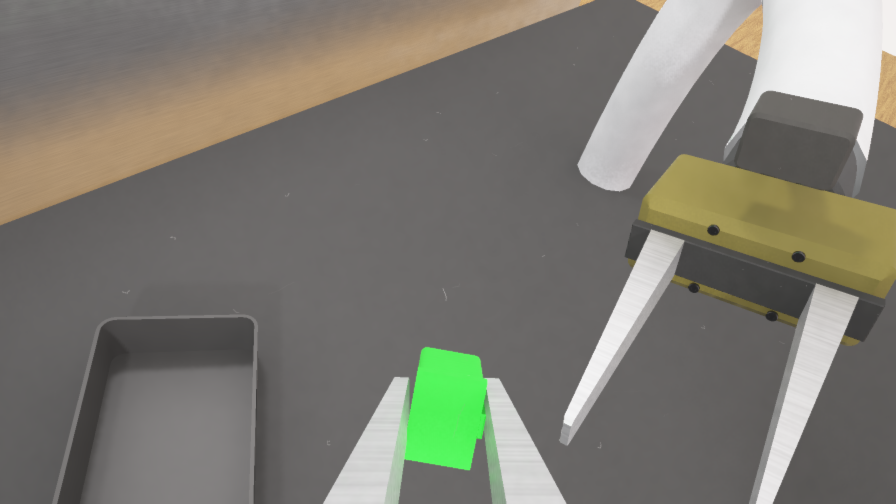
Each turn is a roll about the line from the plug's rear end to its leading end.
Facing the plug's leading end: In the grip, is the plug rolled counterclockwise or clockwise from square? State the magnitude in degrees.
9.8° counterclockwise
